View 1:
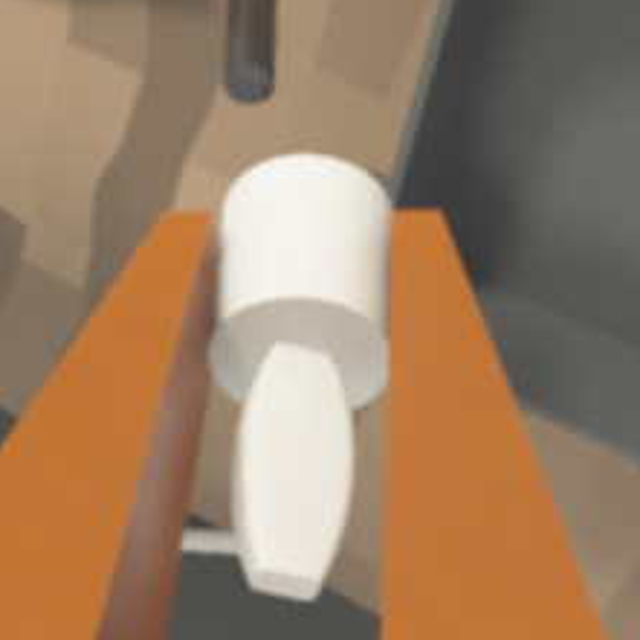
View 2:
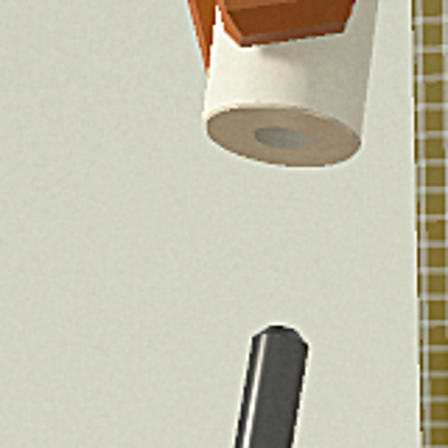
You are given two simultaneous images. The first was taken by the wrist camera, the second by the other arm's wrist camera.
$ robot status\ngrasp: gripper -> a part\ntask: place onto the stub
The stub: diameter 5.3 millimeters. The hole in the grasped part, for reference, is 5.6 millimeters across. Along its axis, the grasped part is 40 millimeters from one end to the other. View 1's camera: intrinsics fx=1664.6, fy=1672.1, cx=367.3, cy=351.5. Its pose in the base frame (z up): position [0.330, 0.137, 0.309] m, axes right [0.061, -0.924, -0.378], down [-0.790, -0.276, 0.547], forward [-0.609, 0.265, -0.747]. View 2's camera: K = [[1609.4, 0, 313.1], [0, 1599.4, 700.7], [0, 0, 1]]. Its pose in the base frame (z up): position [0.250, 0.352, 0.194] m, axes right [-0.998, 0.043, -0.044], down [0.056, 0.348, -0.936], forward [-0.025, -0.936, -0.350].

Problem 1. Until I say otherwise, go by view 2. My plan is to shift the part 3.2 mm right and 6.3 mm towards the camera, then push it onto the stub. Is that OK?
Not yet. Swing the part's tail end 2 degrees right and 2 degrees away from the camera, pivoting on its leading end. Then make that move, and push it straight on.

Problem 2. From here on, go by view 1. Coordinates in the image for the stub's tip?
(248, 92)

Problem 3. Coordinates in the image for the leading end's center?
(308, 218)

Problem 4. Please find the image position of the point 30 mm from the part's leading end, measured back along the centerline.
(292, 479)

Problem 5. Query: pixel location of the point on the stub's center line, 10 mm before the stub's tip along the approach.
(245, 162)

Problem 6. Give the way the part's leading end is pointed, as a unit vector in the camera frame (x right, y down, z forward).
[0.02, -0.74, 0.67]

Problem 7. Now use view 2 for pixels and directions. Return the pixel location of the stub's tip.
(282, 330)

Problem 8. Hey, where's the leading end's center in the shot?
(281, 138)

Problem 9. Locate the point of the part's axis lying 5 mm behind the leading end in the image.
(287, 88)

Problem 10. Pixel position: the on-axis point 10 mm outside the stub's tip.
(300, 227)

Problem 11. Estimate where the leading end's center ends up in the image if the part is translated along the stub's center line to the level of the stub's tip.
(246, 343)

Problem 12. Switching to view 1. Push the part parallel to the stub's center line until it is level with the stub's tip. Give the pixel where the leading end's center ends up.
(309, 68)
